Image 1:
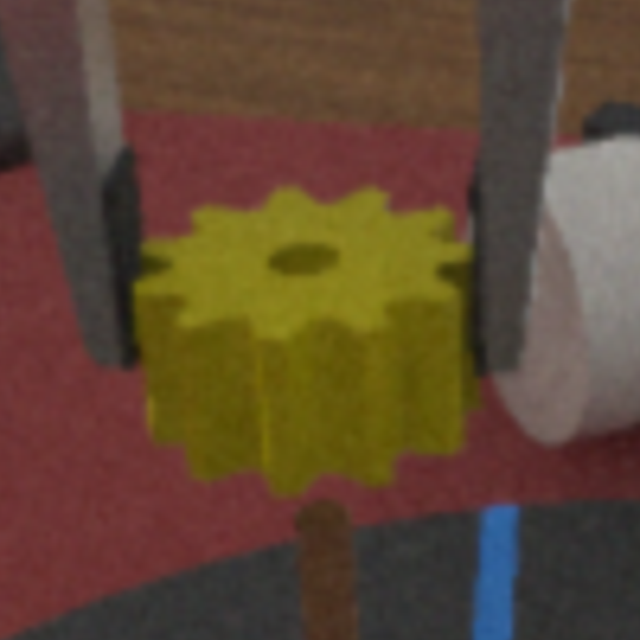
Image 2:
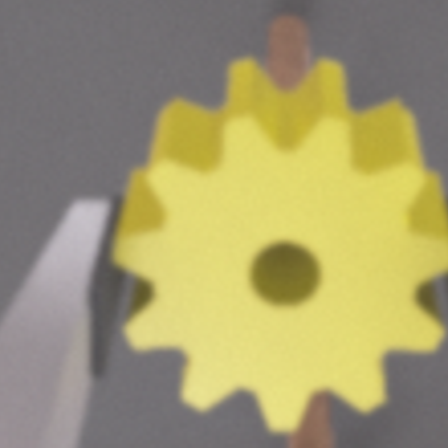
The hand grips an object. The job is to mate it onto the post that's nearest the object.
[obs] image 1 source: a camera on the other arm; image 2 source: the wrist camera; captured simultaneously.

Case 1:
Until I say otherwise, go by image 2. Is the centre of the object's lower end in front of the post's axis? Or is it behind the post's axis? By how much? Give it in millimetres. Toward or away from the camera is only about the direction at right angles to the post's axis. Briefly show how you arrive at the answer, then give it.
Image 2: leading end at (285, 202), post at (289, 174)
Image 1: leading end at (314, 409), post at (322, 511)
Let g be the gap along the axis, d the offset away from image 2's camera, and s the offset to the right in image 2
s ≈ -0.4 mm
In image 2 it looks 2.8 mm out along the axis: 0.4 g + 0.92 d = 2.8
In image 1 it looks 9.6 mm out along the axis: 0.85 g - 0.52 d - 0.1 s = 9.6
Solving: g = 10.4 mm, d = -1.5 mm
Answer: 1.5 mm in front
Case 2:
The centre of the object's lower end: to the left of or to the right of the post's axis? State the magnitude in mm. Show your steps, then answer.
Leading end at (285, 202), post at (289, 174)
Gap along the axis ≈ 10.4 mm
Pushed straight on, it lands at (285, 162)
Its miss has a component of 3.9 px to the left
Scale that way ≈ 9.26 px/mm
Offset = 3.9 / 9.26 = 0.4 mm
Answer: 0.4 mm left
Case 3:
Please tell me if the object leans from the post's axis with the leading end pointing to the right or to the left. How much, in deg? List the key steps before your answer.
Leading end at (285, 202)
10 mm back along its center line: (285, 247)
If it were straight, that would be at (285, 247)
The difference has a component of 0.0 px to the left
At about 10.53 px/mm, that's 0.0 / 10.53 = 0.0 mm
Its tail end leans asin(0.0 / 10) = 0° that way
Answer: 0°
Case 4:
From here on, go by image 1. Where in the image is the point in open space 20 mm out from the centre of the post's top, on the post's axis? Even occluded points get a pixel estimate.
(310, 325)
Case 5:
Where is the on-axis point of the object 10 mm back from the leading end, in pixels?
(307, 314)
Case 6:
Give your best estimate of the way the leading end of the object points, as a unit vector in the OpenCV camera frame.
[0.07, 0.82, 0.57]
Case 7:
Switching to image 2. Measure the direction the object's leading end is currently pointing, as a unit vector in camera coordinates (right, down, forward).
[0.00, -0.22, 0.98]
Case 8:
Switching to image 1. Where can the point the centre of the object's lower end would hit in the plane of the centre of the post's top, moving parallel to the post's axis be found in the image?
(320, 503)
